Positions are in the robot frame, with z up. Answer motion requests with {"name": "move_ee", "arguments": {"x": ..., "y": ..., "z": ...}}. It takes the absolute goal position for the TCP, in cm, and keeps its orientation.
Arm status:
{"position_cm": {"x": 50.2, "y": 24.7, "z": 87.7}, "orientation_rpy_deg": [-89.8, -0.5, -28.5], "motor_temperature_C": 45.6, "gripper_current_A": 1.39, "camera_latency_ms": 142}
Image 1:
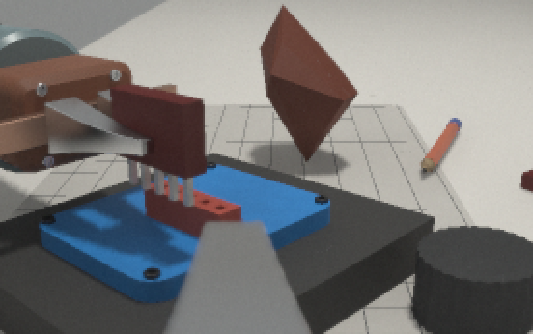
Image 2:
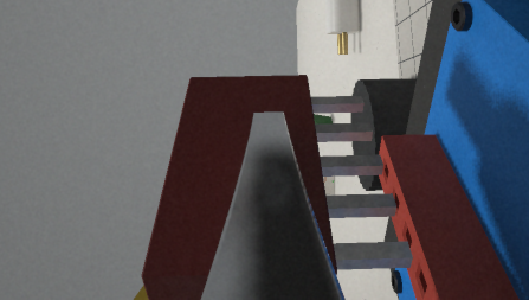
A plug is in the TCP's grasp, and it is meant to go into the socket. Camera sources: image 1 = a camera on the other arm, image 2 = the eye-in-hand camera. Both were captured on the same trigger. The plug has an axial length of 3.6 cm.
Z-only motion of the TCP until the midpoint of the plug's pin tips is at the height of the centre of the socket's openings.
{"name": "move_ee", "arguments": {"x": 50.2, "y": 24.7, "z": 87.1}}
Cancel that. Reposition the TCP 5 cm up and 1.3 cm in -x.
{"name": "move_ee", "arguments": {"x": 48.9, "y": 24.7, "z": 92.7}}
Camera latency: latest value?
142 ms
